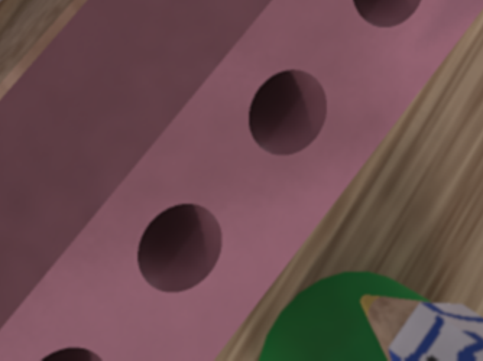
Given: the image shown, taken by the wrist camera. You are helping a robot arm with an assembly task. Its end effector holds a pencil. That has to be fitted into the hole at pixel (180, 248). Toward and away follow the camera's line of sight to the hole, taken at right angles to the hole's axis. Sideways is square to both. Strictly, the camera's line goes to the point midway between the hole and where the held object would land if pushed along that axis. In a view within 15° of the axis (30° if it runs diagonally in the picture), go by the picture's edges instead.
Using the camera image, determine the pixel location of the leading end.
(364, 300)

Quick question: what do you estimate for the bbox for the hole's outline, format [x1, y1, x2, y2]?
[137, 203, 222, 292]

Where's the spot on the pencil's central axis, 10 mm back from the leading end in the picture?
(419, 339)

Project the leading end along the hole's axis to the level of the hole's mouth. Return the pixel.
(262, 217)

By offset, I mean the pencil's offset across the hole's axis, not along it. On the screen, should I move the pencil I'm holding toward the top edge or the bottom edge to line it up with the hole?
bottom

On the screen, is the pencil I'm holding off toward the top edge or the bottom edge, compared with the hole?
top

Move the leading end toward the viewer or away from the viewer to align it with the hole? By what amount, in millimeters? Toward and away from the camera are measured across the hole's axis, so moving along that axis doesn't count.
toward, 6 mm

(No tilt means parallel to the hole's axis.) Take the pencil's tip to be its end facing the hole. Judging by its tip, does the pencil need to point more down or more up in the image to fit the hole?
up

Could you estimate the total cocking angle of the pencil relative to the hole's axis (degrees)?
2 degrees
